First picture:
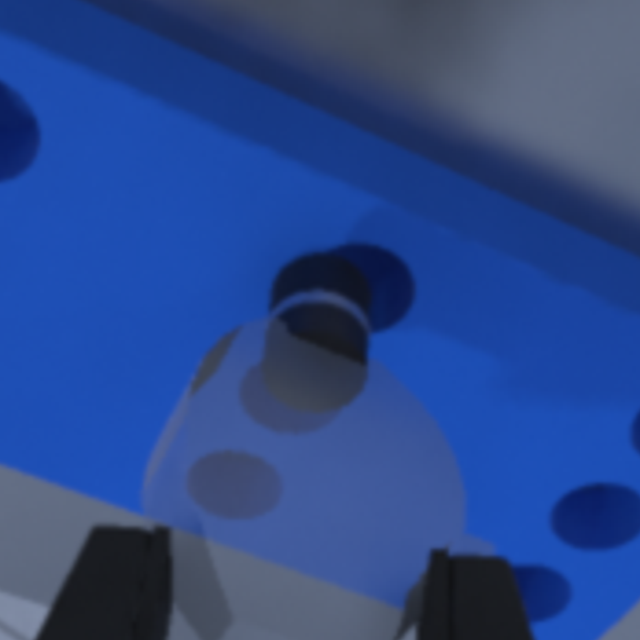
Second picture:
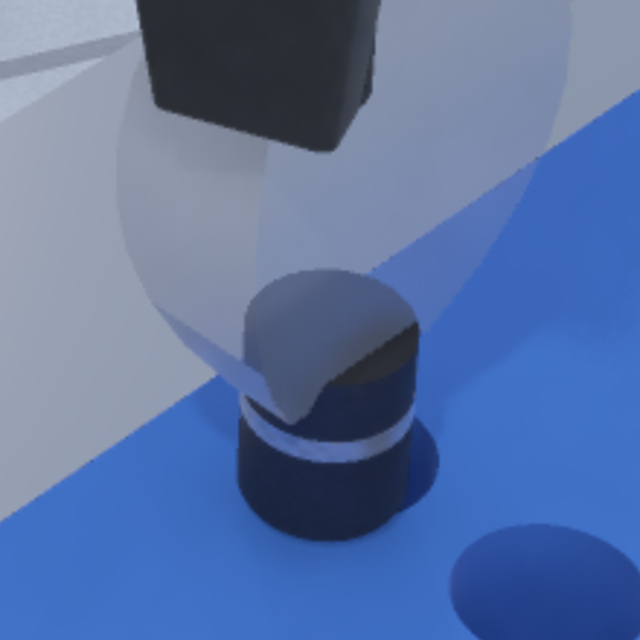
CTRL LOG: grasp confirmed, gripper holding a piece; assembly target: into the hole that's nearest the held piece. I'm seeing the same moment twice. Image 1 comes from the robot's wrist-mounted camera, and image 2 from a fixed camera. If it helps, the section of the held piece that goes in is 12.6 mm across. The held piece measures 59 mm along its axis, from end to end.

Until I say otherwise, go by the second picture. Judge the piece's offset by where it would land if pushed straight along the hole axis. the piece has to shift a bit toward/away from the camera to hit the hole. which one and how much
away, 4.5 mm
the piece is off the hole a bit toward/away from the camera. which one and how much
toward, 4.5 mm
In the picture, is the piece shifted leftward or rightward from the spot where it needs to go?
It's shifted leftward.
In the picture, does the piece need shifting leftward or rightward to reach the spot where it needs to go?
It needs shifting rightward.
